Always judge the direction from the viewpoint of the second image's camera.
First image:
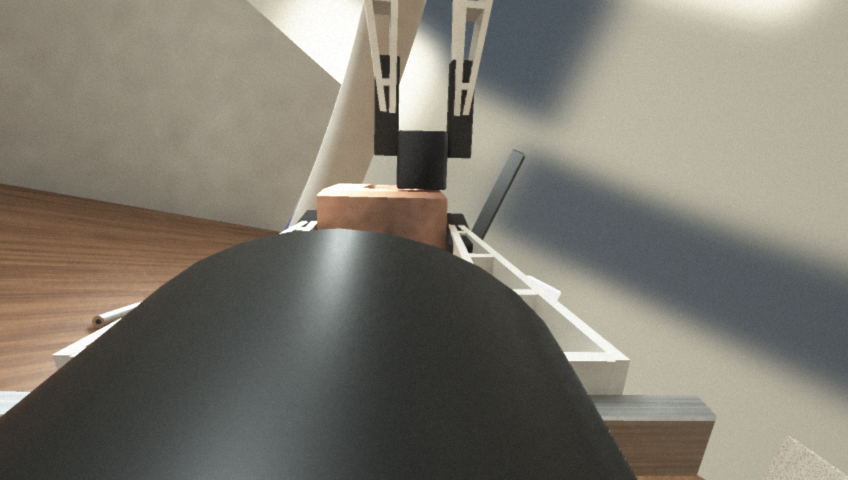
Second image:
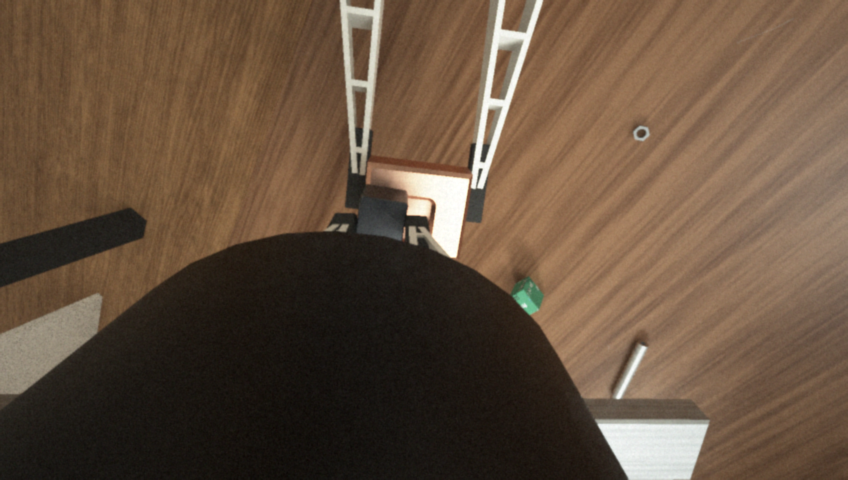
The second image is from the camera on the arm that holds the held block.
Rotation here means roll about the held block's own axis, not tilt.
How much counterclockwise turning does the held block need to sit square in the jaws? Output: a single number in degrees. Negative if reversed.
8
